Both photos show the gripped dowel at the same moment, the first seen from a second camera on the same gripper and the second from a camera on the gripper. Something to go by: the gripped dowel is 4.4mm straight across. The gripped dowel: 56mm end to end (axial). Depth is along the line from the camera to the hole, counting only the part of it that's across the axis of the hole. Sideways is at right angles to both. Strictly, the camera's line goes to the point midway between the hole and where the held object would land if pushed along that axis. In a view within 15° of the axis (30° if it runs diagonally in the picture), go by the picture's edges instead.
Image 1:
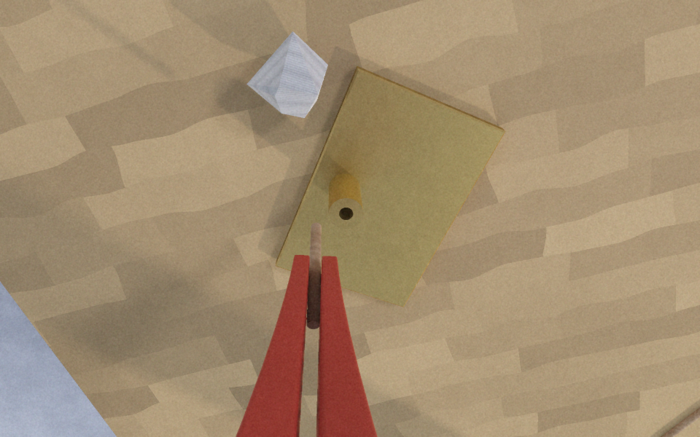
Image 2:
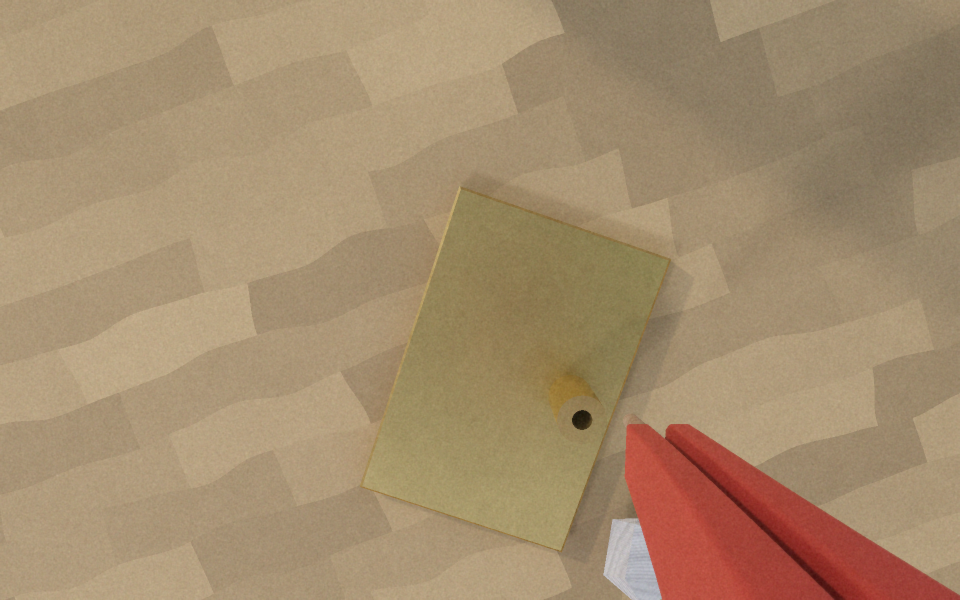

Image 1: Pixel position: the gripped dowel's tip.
(316, 226)
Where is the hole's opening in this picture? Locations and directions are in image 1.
(346, 213)
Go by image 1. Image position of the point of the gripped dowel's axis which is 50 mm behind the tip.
(313, 312)
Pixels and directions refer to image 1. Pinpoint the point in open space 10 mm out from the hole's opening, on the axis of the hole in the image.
(346, 224)
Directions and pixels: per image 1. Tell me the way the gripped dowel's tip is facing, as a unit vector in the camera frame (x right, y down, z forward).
[-0.04, -0.55, 0.83]
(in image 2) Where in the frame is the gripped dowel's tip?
(630, 420)
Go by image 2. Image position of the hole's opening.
(582, 420)
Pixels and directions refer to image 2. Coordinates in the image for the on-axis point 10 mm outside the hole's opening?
(587, 430)
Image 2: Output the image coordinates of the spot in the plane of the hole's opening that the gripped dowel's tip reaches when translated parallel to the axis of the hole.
(624, 412)
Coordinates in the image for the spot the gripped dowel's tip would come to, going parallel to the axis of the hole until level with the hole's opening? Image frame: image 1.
(316, 217)
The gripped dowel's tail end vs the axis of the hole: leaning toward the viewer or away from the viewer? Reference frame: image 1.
away
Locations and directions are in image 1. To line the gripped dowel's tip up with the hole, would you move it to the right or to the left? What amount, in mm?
right, 12.6 mm
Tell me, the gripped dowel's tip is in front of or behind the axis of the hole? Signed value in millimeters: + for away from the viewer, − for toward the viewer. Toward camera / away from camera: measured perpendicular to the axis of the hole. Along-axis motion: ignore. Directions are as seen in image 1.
+1.5
